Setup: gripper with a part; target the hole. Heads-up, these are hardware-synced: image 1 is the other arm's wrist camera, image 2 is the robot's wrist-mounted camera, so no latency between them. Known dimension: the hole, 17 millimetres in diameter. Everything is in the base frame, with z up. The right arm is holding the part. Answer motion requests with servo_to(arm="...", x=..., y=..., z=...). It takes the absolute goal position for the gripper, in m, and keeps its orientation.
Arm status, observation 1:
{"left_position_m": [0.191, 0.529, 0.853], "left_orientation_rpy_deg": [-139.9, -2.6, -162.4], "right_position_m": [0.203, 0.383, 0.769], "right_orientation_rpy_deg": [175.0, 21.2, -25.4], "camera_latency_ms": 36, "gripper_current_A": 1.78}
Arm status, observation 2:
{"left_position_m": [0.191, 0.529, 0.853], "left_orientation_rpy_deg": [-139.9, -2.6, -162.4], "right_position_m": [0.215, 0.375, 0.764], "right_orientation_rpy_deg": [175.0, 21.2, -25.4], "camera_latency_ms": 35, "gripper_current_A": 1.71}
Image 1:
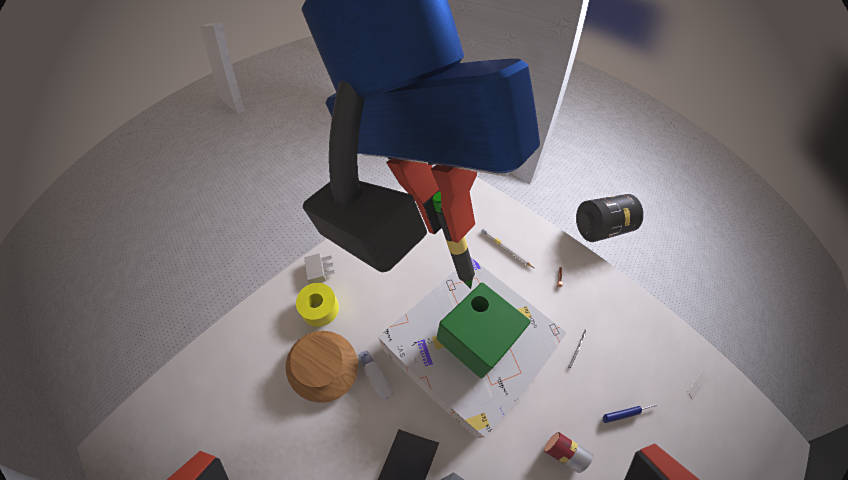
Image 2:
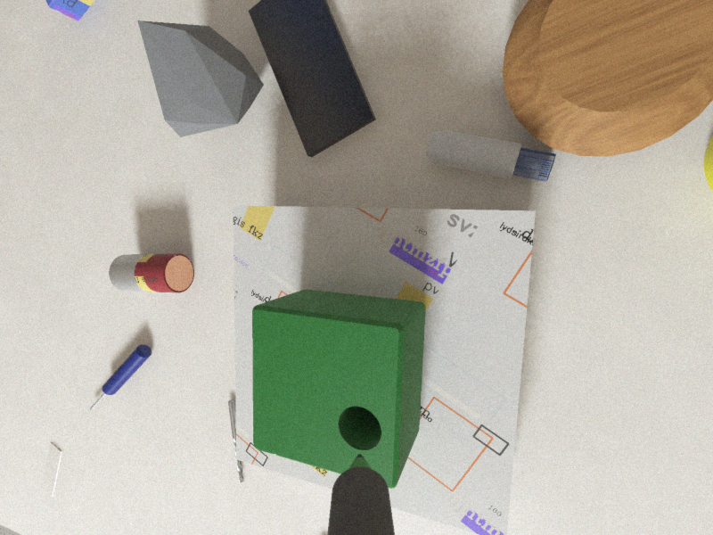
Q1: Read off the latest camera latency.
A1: 35 ms
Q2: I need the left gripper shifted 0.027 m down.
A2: servo_to(arm="left", x=0.191, y=0.529, z=0.826)
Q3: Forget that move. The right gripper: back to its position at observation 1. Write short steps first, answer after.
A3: Now at [0.215, 0.375, 0.764]
Move by [-0.012, 0.008, 0.005]
x: 0.215 - 0.012 = 0.203
y: 0.375 + 0.008 = 0.383
z: 0.764 + 0.005 = 0.769
So: servo_to(arm="right", x=0.203, y=0.383, z=0.769)
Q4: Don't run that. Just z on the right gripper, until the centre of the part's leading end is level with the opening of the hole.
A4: servo_to(arm="right", x=0.215, y=0.375, z=0.736)
